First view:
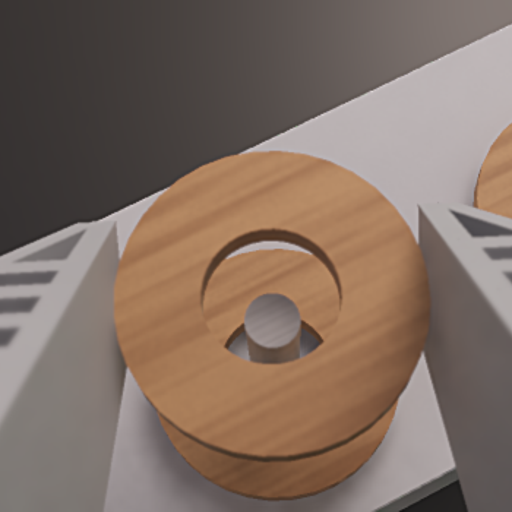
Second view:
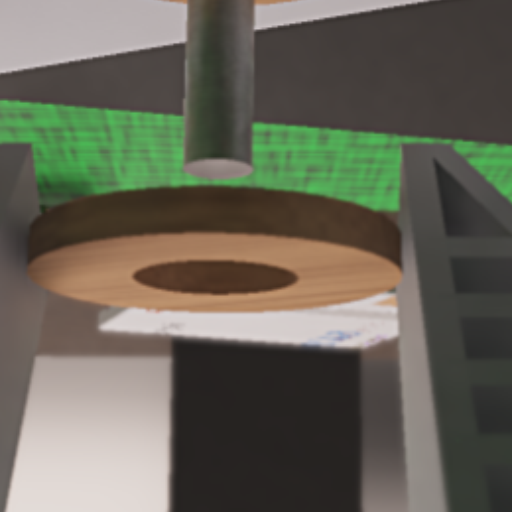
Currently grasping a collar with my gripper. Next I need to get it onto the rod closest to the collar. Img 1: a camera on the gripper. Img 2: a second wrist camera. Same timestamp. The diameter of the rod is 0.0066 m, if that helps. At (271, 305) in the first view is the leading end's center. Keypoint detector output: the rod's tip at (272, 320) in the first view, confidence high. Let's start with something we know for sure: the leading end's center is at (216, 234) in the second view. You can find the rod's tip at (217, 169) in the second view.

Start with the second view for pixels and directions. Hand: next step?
It's lined up and straight, so push it straight on.
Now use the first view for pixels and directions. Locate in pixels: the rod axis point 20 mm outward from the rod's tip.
(269, 265)
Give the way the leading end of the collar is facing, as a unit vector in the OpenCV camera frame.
[0.05, 0.40, 0.92]
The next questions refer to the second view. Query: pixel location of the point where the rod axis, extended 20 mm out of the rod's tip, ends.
(214, 382)
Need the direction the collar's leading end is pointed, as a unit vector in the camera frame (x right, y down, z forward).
[0.00, -0.96, 0.29]
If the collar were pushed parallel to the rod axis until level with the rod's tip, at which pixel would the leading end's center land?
(217, 169)
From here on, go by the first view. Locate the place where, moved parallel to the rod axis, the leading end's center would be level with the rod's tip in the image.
(272, 321)
